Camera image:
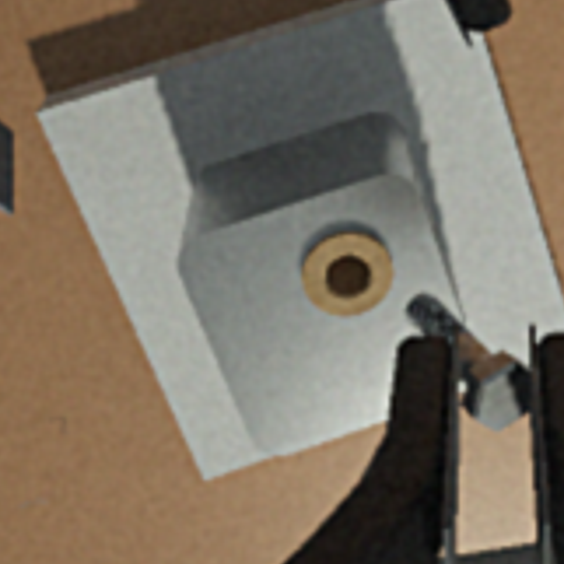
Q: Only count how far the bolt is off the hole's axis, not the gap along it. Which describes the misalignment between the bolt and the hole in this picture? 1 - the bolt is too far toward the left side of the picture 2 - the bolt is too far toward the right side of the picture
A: 2
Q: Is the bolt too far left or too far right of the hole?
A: right
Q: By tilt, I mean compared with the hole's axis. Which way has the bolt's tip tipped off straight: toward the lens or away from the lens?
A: Toward the lens, by 2°.
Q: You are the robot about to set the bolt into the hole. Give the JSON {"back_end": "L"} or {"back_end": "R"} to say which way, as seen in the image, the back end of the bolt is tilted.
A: {"back_end": "R"}
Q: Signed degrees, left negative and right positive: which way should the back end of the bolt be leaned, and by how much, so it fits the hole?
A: -20°
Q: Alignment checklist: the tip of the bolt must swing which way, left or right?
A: right
